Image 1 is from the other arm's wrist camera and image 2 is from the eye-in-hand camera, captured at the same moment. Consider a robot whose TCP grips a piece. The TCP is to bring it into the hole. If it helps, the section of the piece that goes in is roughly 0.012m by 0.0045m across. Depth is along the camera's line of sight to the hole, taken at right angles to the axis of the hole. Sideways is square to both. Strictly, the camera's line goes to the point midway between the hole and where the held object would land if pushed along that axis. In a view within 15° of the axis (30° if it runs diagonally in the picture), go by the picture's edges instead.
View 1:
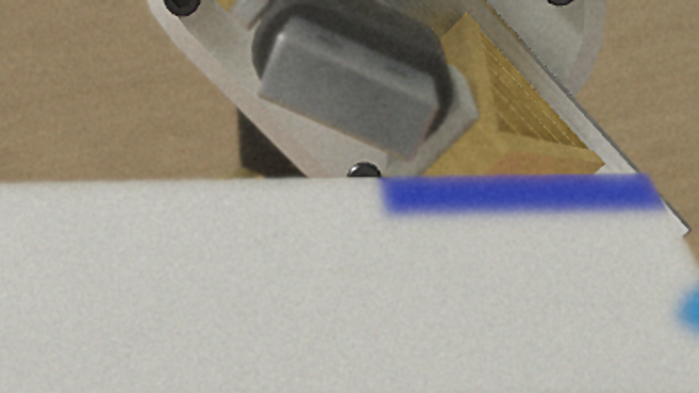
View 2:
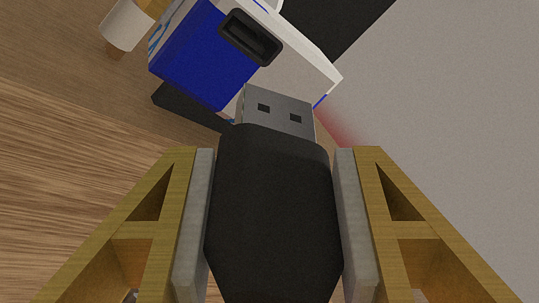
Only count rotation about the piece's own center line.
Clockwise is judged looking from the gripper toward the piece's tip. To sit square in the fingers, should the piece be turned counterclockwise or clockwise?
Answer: Counterclockwise
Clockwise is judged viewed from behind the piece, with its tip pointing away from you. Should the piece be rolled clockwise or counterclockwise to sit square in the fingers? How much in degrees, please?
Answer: Counterclockwise, 21.4°
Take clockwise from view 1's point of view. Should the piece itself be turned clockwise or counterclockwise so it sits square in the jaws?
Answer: Clockwise
